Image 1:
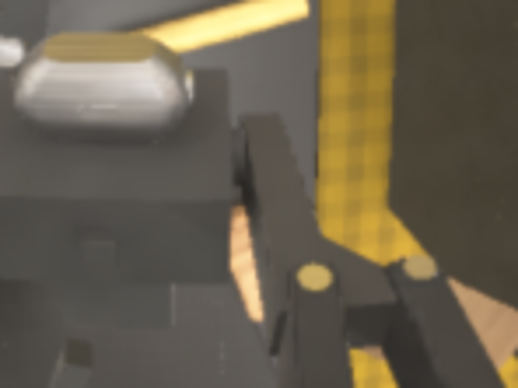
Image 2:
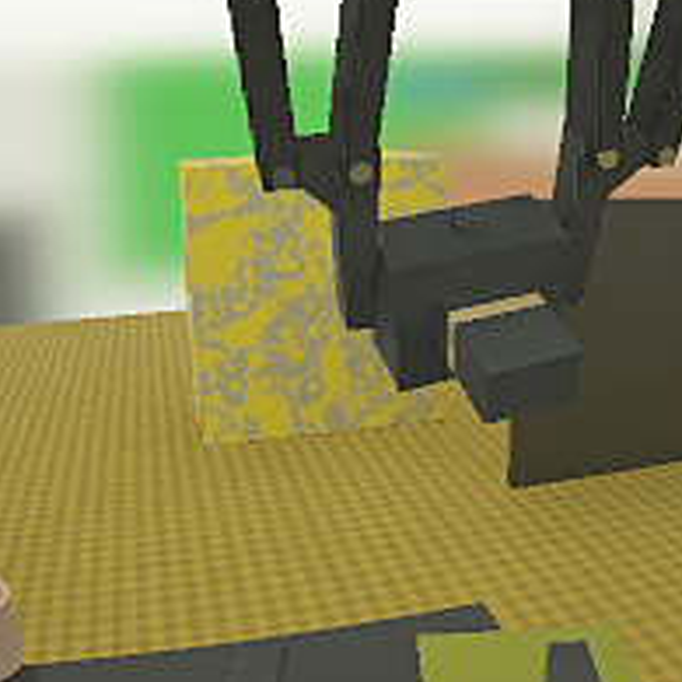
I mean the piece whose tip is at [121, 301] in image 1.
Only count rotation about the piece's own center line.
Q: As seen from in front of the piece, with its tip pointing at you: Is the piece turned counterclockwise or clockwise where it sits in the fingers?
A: Counterclockwise

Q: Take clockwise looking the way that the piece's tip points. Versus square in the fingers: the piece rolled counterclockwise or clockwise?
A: Clockwise
